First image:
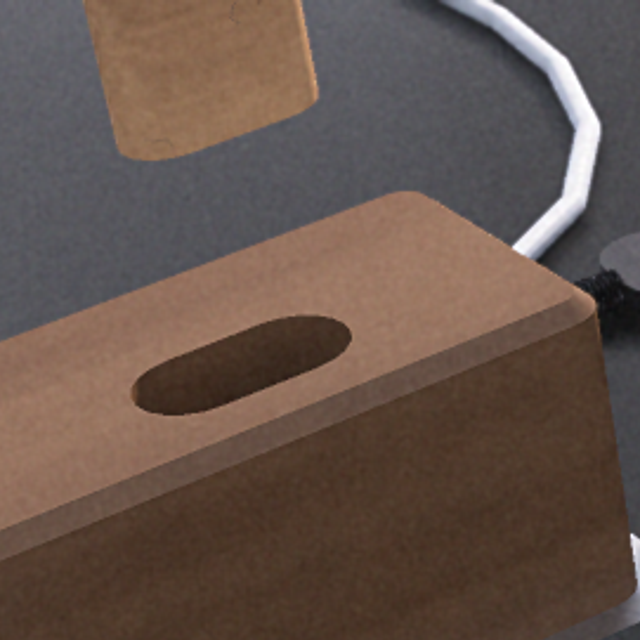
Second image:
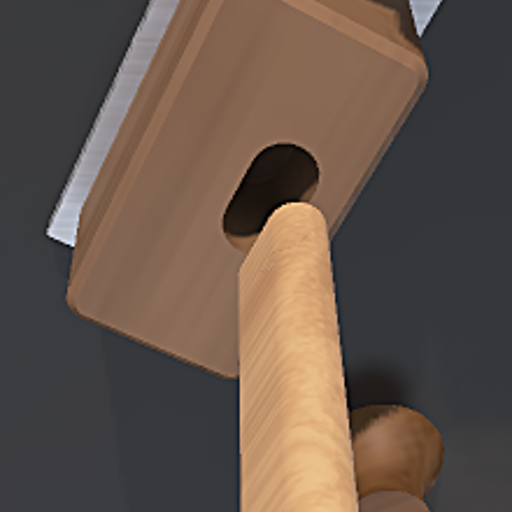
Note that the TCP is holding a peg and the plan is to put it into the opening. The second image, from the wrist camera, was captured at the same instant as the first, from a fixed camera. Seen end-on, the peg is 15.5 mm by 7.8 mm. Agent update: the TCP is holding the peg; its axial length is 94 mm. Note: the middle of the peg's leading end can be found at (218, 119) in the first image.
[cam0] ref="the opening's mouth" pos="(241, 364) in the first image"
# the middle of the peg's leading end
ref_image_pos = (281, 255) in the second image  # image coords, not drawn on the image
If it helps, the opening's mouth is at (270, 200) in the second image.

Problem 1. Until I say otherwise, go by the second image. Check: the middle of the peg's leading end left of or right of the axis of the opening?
right
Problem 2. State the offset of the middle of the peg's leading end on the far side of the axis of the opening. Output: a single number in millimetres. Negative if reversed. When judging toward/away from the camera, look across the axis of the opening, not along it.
-2.1
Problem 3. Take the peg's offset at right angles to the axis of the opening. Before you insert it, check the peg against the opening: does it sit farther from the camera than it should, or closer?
Closer
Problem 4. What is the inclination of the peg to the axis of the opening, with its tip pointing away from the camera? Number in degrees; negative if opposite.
0
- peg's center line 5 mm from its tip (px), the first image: (204, 55)
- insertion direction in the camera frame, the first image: [0.15, 0.84, 0.53]
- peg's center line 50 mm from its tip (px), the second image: (296, 498)
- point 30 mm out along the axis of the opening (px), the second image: (276, 314)
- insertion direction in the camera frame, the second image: [0.01, -0.69, 0.73]
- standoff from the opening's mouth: 19.2 mm
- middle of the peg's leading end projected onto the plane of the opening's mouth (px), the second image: (277, 186)
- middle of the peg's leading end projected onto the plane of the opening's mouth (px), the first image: (268, 352)
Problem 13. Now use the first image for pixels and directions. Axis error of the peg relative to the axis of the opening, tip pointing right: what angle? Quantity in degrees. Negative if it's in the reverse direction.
0
